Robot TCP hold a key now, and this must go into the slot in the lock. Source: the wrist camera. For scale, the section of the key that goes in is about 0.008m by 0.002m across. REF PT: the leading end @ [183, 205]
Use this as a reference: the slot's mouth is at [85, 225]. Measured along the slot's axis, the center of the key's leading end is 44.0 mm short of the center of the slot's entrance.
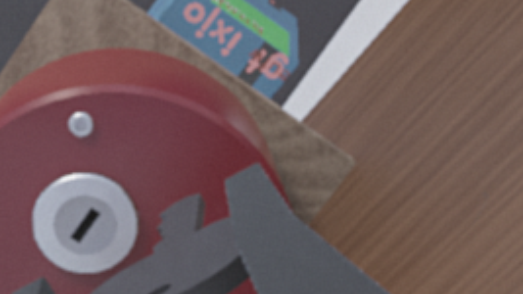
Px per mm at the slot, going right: 4.6

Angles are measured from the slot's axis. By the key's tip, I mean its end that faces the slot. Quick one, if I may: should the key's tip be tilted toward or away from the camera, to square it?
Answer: Toward

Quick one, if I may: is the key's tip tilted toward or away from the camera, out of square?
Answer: Away

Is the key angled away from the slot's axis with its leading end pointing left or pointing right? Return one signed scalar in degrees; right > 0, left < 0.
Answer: 5

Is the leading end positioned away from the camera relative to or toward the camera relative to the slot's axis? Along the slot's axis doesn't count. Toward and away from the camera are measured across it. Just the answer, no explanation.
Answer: Toward

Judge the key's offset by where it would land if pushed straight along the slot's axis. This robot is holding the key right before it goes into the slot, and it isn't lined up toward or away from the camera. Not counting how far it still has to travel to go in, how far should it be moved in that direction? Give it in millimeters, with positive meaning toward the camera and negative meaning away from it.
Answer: -21.3 mm

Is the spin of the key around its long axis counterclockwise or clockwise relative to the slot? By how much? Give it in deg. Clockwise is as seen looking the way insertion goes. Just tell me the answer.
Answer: Clockwise, 26°

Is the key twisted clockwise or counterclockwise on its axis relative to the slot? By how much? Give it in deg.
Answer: Clockwise, 26°
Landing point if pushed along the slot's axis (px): [178, 138]
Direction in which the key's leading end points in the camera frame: [0.01, -0.20, 0.98]
